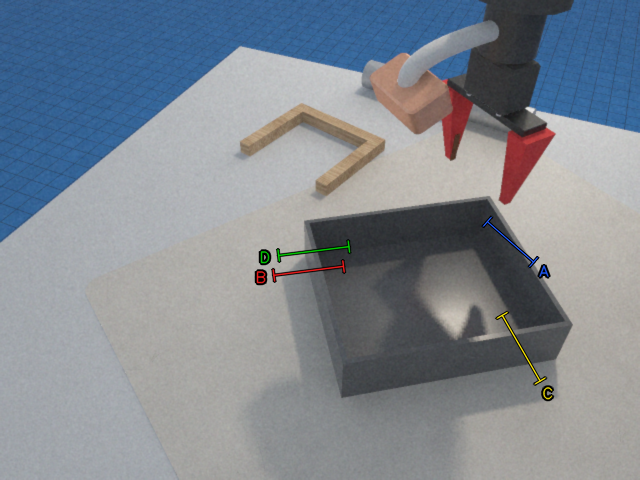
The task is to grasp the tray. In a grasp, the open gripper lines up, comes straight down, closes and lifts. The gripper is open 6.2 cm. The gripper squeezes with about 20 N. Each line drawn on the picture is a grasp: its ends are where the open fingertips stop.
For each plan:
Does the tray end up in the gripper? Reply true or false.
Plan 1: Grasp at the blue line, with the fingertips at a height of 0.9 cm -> false
